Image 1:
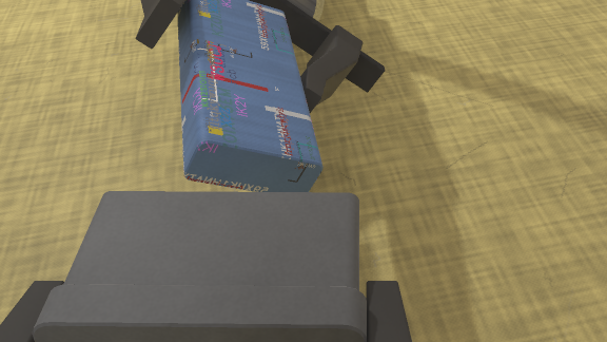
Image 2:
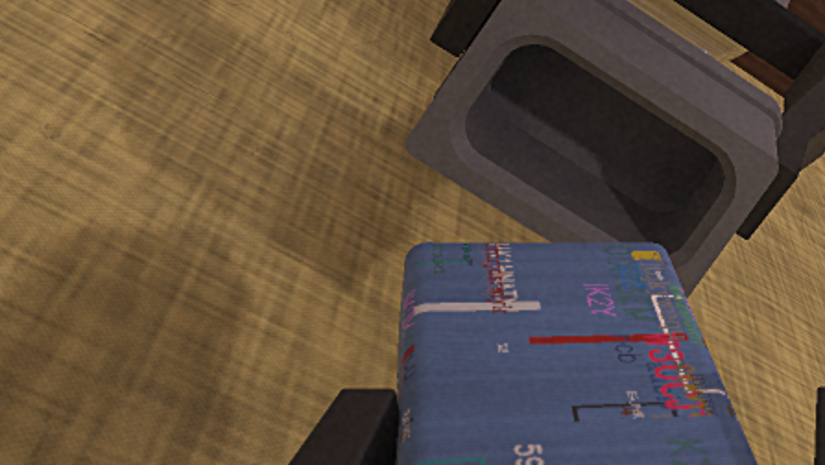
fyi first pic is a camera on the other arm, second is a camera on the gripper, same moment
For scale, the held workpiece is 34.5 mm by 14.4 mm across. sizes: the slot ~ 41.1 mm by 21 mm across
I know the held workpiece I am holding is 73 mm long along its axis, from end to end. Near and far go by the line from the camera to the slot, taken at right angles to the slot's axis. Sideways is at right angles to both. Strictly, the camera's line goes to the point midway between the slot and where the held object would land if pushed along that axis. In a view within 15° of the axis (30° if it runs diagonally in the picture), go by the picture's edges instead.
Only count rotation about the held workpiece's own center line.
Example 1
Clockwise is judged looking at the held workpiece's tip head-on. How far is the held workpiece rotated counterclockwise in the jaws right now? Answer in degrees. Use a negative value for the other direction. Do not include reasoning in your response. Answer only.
10
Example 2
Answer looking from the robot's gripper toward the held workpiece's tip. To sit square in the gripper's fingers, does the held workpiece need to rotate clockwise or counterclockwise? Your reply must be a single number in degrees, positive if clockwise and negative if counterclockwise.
-10
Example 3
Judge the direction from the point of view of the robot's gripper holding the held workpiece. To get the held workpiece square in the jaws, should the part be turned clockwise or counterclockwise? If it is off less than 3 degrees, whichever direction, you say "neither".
Counterclockwise
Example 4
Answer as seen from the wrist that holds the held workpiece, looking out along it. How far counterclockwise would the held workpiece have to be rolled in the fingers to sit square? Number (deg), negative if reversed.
10
